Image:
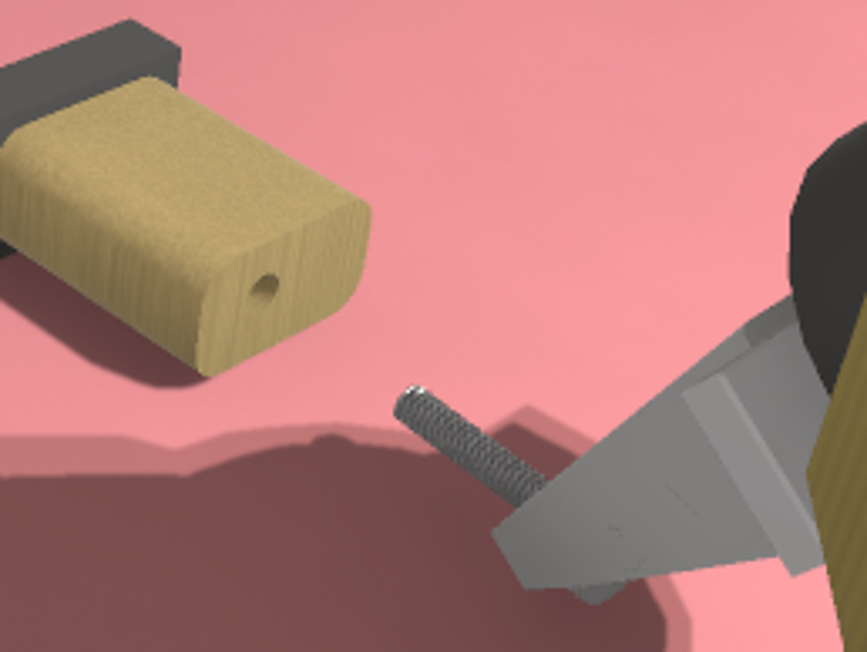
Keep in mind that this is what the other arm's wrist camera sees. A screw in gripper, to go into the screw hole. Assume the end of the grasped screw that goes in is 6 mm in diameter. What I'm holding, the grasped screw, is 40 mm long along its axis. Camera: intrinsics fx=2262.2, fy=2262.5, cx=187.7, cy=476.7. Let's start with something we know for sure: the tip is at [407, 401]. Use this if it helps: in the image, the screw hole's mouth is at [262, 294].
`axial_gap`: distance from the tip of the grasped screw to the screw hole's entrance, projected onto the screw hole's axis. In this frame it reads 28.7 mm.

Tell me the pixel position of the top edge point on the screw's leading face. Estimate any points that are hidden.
[419, 384]
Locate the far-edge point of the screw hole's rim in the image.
[272, 300]
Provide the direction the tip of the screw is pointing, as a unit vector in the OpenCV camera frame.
[-0.66, -0.55, 0.52]
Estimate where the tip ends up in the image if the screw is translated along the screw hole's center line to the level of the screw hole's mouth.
[259, 306]
